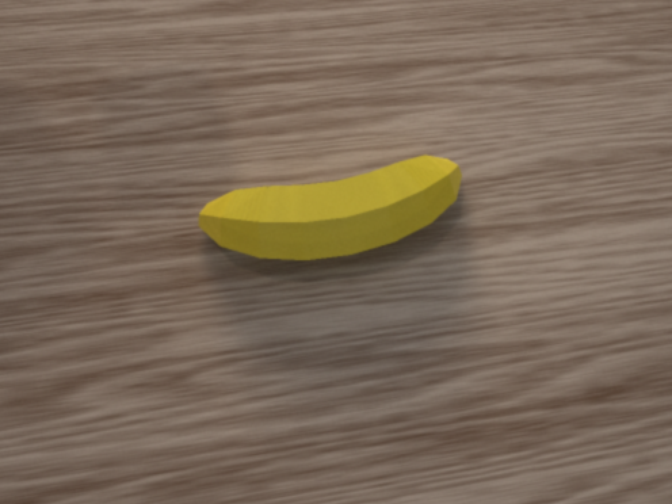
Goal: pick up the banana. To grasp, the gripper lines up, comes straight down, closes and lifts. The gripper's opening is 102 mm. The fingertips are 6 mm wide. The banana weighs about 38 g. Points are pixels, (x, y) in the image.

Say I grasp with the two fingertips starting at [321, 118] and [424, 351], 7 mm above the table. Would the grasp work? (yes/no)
yes
